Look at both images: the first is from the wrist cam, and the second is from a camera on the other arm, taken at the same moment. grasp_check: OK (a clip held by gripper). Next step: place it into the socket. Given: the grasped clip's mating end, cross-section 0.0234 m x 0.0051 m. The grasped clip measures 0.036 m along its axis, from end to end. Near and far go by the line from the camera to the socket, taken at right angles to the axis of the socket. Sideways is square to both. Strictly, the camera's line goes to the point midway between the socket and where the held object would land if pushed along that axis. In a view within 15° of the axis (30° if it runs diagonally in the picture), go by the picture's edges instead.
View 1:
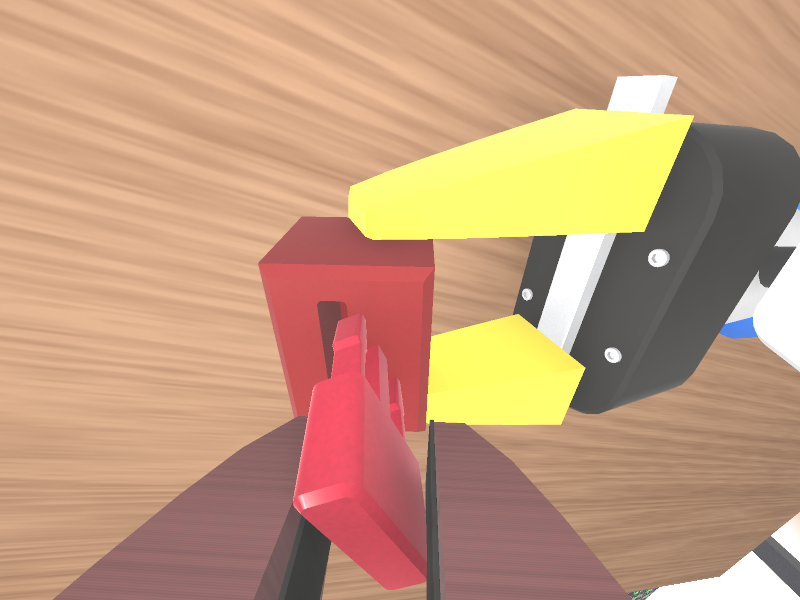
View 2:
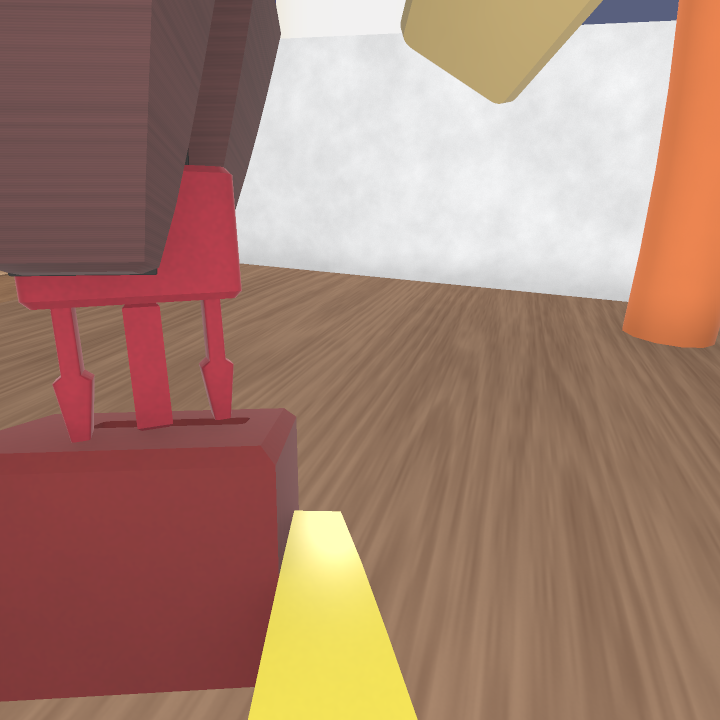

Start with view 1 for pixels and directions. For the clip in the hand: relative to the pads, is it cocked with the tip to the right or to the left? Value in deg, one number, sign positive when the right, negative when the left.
-7.3

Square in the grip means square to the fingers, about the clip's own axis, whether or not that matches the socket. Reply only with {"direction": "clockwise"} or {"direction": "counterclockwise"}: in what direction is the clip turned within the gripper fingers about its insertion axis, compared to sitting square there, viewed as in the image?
{"direction": "counterclockwise"}

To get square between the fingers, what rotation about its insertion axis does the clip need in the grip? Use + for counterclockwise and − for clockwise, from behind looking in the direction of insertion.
-20.8°

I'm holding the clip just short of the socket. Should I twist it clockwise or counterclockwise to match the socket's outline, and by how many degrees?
Clockwise, 20.9 degrees.

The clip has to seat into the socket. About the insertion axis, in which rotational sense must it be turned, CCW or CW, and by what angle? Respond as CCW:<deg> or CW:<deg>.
CW:20.9

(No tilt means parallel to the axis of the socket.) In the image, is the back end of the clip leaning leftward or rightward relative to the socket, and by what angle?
Rightward, 7.5°

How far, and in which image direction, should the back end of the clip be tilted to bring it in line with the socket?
7.5° to the left
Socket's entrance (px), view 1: [337, 349]
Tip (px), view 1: [371, 354]
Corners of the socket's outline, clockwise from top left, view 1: [316, 300], [346, 301], [354, 391], [329, 390]
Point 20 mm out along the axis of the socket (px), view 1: [311, 428]
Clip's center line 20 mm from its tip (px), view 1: [371, 438]
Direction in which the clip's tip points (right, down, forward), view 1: [-0.08, -0.54, 0.84]
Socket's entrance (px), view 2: [172, 422]
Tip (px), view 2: [155, 424]
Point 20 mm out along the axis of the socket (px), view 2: [167, 298]
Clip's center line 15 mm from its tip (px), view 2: [143, 322]
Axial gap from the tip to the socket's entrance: 1.1 mm
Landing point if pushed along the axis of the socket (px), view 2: [155, 432]
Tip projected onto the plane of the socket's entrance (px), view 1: [371, 350]

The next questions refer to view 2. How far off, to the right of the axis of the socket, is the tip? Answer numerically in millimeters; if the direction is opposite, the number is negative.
-2.5
